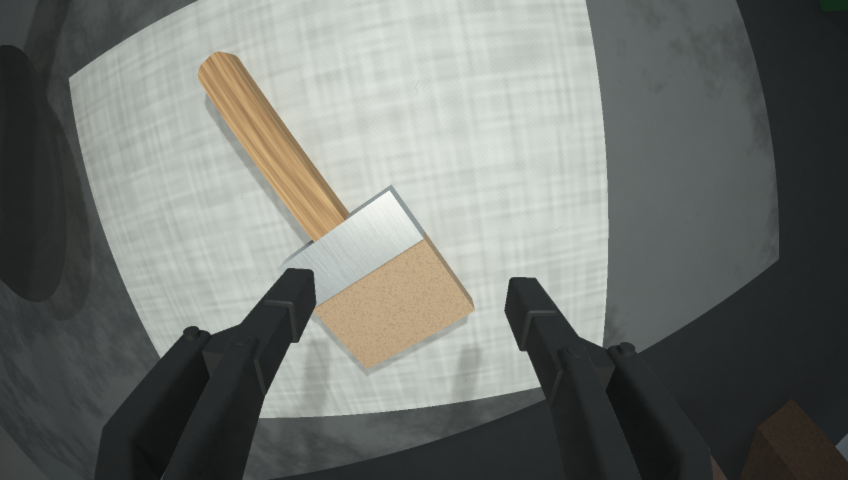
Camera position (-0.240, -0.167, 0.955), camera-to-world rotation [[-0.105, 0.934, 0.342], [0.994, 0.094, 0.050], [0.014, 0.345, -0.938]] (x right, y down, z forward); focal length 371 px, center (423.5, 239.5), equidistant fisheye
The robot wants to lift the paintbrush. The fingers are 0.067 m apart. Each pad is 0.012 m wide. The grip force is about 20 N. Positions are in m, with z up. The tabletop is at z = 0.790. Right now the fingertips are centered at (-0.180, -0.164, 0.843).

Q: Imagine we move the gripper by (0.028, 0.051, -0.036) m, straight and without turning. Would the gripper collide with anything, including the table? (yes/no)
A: no
